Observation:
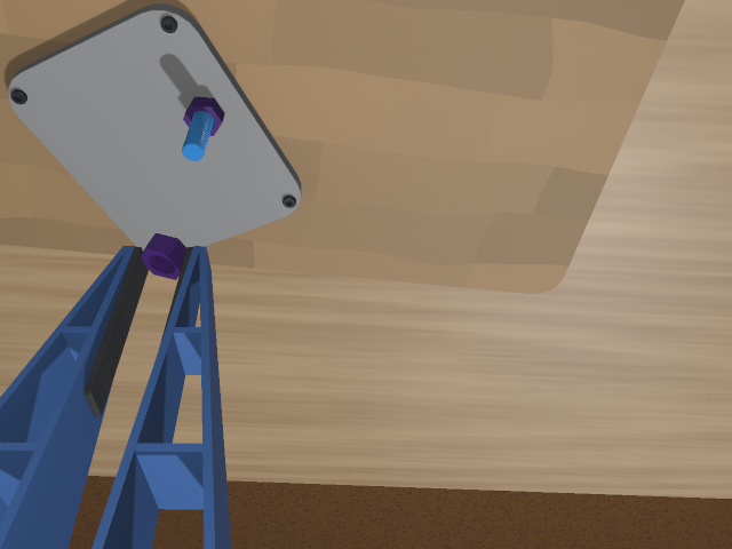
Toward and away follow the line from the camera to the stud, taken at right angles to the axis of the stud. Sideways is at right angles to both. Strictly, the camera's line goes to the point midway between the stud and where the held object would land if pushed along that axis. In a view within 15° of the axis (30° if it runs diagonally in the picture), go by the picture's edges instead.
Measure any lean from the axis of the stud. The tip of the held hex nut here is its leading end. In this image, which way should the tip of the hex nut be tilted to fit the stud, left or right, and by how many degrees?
Left, 10 degrees
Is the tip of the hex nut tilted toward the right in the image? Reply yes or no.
yes
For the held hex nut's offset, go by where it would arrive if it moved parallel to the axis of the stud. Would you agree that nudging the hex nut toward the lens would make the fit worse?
No
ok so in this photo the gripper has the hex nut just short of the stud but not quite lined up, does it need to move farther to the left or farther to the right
farther to the left
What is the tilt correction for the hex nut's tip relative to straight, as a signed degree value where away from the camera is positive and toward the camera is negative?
+12°
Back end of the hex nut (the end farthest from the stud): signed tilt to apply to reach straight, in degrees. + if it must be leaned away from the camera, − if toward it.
-12°
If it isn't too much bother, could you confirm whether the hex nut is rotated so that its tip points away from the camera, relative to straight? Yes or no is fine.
No
